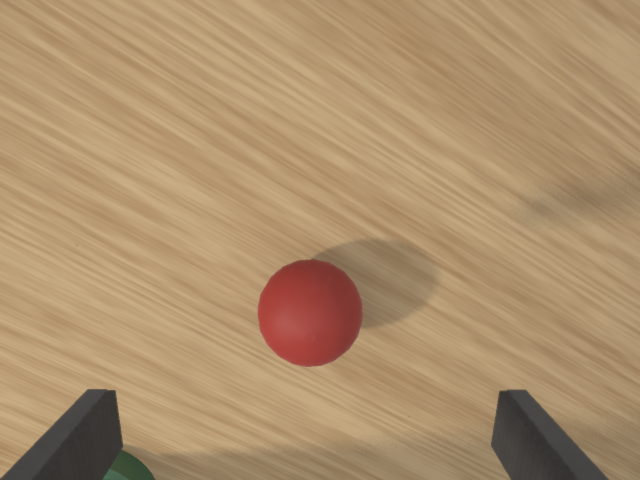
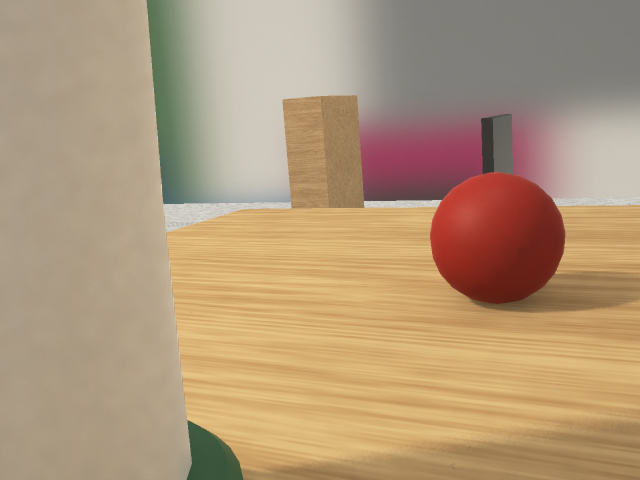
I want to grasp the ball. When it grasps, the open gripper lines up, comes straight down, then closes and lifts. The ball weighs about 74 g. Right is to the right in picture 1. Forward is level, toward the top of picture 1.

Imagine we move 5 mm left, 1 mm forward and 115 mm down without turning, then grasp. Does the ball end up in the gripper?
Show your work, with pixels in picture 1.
Open fingertips: (214, 269) and (388, 271)
Their height above the table: 37 mm
Way in: clear.
The fingers overlap it by 18 mm from their tips.
They meet a corner or a slope.
That's too steep for friction to hold.
Answer: No

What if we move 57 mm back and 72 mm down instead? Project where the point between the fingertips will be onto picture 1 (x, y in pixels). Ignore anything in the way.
(311, 412)

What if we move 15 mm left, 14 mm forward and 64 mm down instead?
(274, 279)
